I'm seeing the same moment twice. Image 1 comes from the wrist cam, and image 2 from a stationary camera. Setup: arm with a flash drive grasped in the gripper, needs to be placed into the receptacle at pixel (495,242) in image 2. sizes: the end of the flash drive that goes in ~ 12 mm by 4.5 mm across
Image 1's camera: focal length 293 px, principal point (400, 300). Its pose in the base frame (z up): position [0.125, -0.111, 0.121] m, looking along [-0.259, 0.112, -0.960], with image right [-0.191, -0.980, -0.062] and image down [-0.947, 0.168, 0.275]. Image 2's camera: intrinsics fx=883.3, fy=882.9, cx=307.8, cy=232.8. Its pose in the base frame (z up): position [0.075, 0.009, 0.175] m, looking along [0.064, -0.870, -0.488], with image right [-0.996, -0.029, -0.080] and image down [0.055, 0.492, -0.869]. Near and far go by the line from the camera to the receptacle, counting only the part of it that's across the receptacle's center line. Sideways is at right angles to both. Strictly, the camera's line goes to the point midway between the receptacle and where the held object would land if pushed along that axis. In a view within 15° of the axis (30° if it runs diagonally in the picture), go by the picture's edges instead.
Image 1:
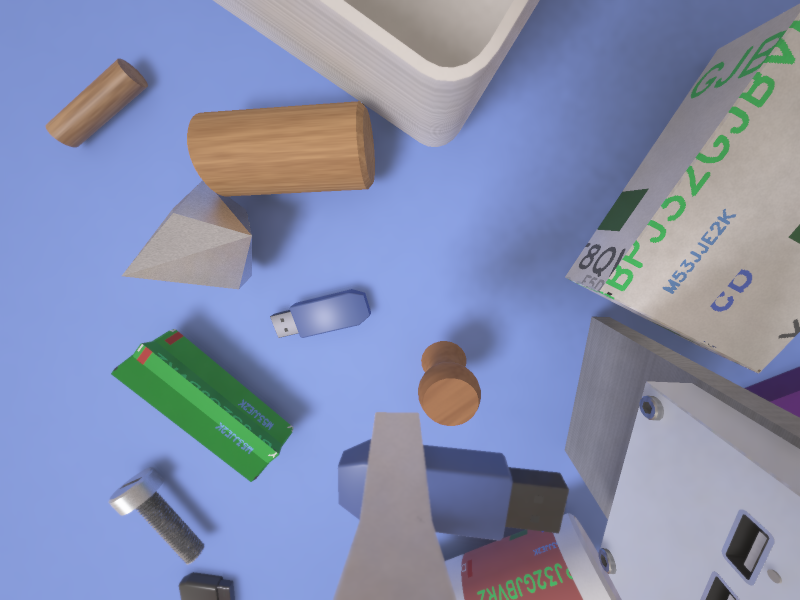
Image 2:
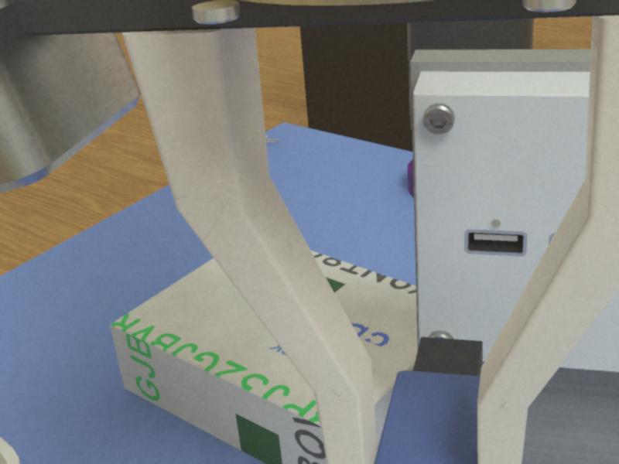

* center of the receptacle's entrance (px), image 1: (746, 546)
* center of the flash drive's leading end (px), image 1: (560, 502)
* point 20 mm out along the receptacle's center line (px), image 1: (646, 539)
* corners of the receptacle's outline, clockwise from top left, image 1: (743, 512), (770, 537), (748, 581), (725, 555)
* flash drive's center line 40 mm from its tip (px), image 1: (378, 481)
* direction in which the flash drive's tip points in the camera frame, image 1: [0.99, 0.06, -0.09]
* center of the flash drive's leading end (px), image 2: (451, 347)
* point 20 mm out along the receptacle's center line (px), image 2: (490, 290)
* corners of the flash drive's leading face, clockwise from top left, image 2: (420, 335), (482, 340), (483, 358), (421, 353)
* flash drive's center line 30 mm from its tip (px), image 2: (430, 459)
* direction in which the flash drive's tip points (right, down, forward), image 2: [0.25, -0.53, 0.81]
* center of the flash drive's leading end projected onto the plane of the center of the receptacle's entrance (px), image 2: (467, 248)
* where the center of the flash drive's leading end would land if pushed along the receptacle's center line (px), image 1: (746, 515)
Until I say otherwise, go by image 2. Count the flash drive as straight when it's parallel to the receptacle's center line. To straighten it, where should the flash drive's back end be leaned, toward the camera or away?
It should be leaned toward the camera.
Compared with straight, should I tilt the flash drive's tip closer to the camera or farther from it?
Farther from the camera.
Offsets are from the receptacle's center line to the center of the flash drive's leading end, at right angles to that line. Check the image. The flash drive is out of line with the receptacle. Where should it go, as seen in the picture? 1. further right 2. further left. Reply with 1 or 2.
1
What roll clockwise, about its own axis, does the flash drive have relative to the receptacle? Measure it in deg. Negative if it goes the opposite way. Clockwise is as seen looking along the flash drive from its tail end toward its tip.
-1.3
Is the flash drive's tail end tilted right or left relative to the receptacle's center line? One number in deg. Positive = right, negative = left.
-1.1
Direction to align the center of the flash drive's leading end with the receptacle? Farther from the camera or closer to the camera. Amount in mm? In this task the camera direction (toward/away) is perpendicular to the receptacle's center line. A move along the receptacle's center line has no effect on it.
closer, 2.5 mm
